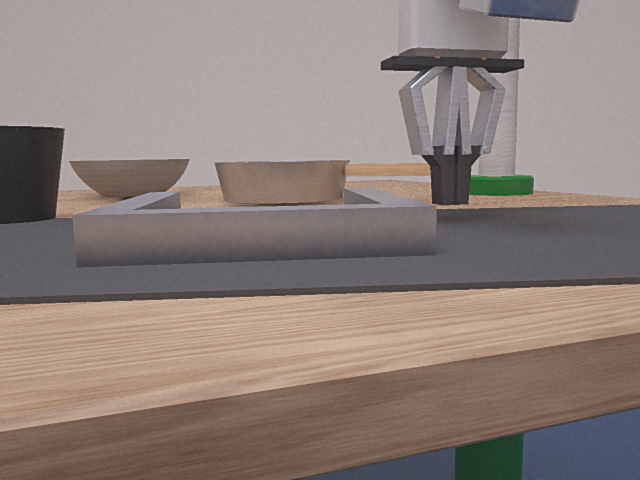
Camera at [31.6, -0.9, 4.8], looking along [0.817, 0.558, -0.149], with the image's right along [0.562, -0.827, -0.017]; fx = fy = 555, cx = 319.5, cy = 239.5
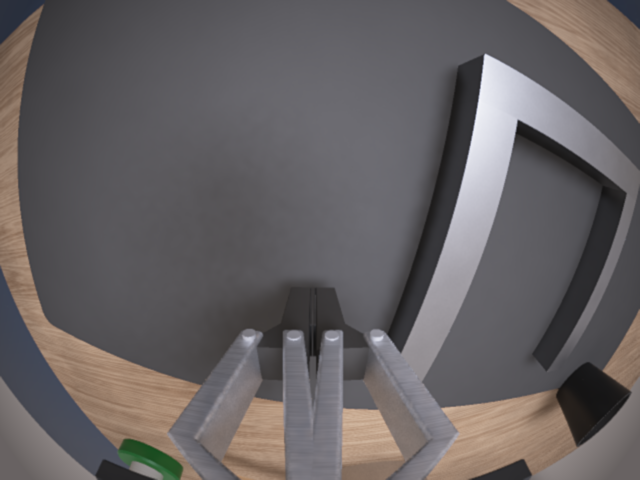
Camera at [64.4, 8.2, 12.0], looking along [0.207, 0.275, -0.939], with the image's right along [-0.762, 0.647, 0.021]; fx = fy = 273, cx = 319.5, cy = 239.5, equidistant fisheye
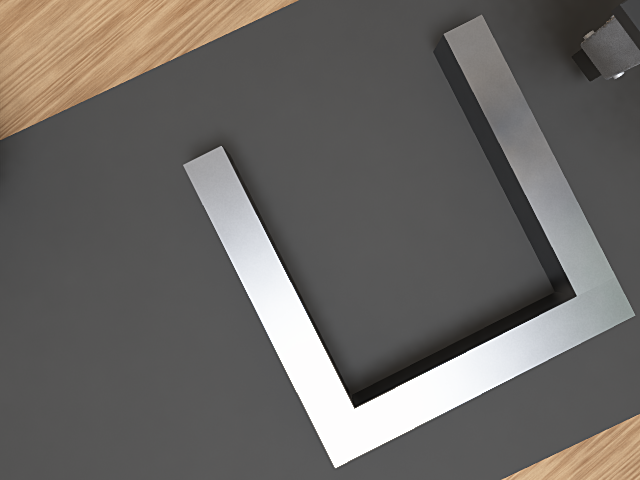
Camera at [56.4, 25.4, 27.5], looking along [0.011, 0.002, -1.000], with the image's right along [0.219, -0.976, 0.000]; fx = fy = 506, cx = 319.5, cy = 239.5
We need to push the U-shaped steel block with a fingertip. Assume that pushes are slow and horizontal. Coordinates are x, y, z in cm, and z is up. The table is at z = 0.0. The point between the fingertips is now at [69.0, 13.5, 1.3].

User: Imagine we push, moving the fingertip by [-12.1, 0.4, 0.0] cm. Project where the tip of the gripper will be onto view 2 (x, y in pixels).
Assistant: [514, 150]

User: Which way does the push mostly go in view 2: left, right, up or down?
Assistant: right

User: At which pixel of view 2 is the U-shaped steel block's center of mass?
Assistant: [555, 230]

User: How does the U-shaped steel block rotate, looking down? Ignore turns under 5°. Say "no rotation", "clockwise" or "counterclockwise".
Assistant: clockwise
